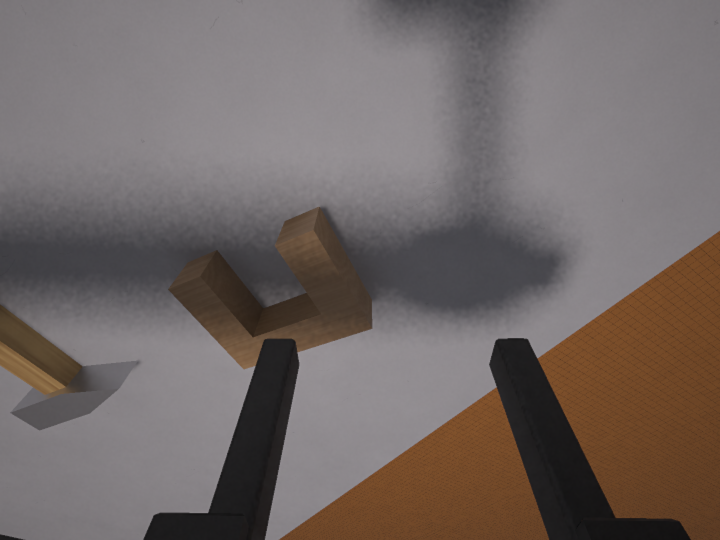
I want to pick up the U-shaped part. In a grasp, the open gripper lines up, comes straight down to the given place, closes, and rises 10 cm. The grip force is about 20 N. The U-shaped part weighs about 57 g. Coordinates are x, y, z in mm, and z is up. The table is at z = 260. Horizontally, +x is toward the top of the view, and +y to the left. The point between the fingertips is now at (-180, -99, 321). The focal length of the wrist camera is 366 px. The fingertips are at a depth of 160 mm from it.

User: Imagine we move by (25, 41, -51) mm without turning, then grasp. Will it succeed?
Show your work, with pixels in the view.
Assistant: Open fingertips: (231, 242) and (393, 240)
Their height above the table: 10 mm
Way in: clear.
The fingers overlap it by 15 mm from their tips.
Width at the pads: 28 mm
Once gripped, the pads press on it head-on.
Weight: about 57 g
Center of mass: (283, 302), 43 mm horizontally from the middle of where it's gripped
The pads can hold that.
Answer: Yes.
